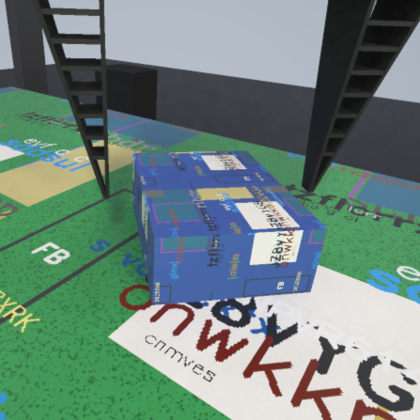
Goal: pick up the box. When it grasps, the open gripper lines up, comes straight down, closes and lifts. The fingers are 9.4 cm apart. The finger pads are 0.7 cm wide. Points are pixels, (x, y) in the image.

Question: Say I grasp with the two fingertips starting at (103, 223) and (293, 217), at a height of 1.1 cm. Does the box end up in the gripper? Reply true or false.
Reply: true
